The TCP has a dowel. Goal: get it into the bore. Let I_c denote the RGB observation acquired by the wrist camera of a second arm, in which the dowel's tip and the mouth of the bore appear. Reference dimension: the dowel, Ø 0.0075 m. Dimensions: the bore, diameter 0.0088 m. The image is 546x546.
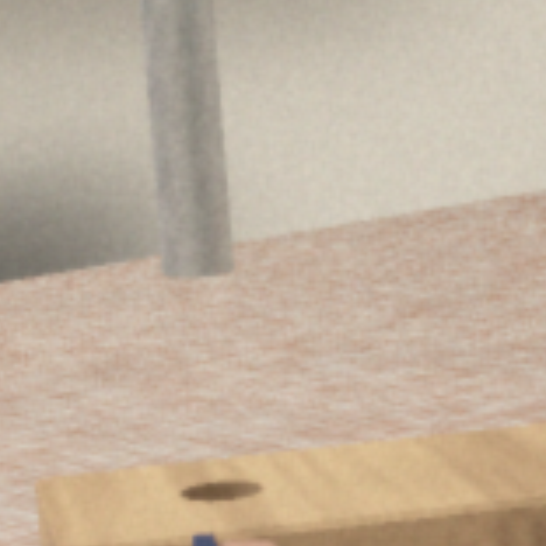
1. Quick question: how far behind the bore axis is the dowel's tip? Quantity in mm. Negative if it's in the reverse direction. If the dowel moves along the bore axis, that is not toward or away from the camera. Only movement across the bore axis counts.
0.2

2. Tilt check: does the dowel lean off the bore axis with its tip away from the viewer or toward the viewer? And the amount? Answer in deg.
away, 1°

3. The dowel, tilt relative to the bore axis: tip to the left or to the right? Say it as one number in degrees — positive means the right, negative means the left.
-1

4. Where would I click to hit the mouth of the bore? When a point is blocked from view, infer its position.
[221, 491]

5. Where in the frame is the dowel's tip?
[198, 272]

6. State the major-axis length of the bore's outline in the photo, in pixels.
84 px

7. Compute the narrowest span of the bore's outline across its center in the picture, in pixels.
19 px

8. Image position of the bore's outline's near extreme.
[222, 500]

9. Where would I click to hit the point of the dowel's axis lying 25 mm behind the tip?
[179, 32]

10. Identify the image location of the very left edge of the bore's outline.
[179, 494]

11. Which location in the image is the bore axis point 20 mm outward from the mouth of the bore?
[204, 301]

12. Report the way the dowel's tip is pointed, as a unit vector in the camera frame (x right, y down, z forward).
[0.08, 0.99, 0.07]

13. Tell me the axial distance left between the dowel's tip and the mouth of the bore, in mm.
23.1 mm

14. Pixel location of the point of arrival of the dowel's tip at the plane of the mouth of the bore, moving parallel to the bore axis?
[218, 490]

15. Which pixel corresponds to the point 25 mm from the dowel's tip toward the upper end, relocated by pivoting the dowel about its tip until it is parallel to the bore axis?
[176, 32]
